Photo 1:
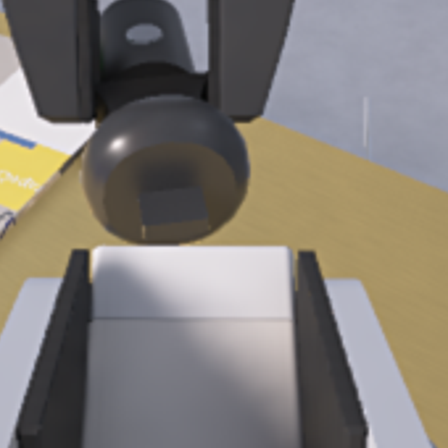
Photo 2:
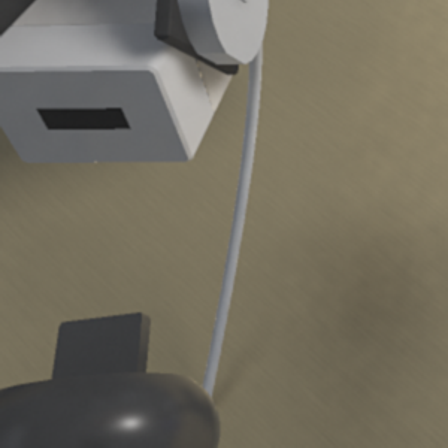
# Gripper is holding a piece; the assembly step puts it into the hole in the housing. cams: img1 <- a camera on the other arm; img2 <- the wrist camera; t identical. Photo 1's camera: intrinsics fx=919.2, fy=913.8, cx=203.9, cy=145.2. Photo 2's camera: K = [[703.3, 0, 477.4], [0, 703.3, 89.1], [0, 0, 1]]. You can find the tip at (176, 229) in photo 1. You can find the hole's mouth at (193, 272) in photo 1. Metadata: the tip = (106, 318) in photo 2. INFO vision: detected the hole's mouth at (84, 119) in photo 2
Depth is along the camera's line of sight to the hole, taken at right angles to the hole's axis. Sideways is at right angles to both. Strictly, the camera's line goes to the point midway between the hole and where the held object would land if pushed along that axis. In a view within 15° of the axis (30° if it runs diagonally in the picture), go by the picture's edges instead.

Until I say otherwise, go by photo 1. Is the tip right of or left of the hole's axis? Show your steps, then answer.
Tip at (176, 229), hole at (193, 272)
Gap along the axis ≈ 15.5 mm
Pushed straight in, it lands at (174, 329)
Its miss has a component of 17.9 px left
Scale that way ≈ 7.7 px/mm
Offset = 17.9 / 7.7 = 2.3 mm
=> Left
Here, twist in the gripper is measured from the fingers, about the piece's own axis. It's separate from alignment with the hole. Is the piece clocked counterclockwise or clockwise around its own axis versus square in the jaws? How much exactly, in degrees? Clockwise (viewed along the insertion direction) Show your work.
Across its tip, its midline runs from (145, 233) to (207, 225)
Square in the fingers, that would run from (145, 232) to (207, 226)
So it's rolled about 2° clockwise
=> 2° clockwise
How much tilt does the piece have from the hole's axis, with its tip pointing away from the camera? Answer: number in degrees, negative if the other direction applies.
-23
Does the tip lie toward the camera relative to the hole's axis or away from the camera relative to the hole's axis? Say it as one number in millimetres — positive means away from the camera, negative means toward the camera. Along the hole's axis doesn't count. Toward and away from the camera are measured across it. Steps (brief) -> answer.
Photo 1: tip at (176, 229), hole at (193, 272)
Photo 2: tip at (106, 318), hole at (84, 119)
Let g be the gap along the axis, d the offset away from photo 1's camera, and s the offset to the right in photo 1
s ≈ -2.3 mm
In photo 1 it looks 6.4 mm out along the axis: 0.91 g - 0.41 d = 6.4
In photo 2 it looks 19.7 mm out along the axis: 0.77 g + 0.46 d + 0.44 s = 19.7
Solving: g = 15.6 mm, d = 19.0 mm
=> 19.0
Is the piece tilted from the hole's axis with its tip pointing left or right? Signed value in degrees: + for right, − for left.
8
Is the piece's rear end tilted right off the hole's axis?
No
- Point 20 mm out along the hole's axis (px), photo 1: (194, 134)
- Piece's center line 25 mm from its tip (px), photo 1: (159, 135)
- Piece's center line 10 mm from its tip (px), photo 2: (96, 407)
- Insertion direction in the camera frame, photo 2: [0.02, -0.63, 0.78]
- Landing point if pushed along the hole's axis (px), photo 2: (154, 220)
